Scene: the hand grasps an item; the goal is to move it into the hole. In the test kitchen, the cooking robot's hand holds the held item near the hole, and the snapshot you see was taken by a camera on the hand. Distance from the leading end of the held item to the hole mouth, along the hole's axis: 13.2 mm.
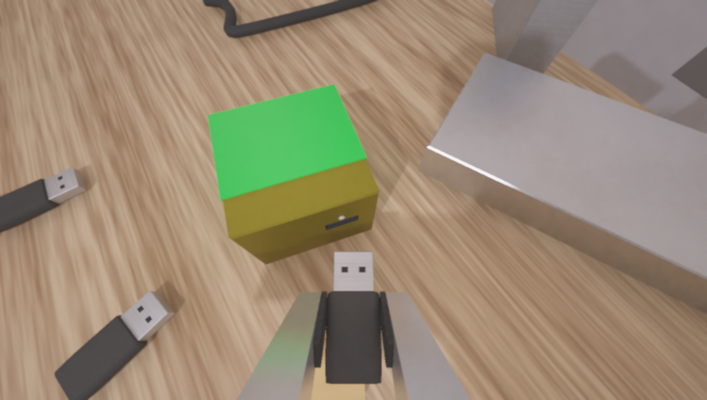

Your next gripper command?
Swing the item's back end 19 degrees right and 3 degrees to the far side, pivoting on its tip. Shift the item 6.1 mm to the far side. Then push it straight in.
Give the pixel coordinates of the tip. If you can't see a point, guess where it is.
(353, 253)
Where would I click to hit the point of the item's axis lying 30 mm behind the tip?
(353, 363)
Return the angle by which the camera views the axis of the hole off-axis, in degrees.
70 degrees
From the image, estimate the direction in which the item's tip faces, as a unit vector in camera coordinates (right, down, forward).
[0.00, -0.89, 0.45]
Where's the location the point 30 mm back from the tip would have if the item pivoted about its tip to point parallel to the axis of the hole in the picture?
(389, 355)
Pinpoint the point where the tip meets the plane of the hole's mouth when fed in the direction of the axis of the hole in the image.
(340, 216)
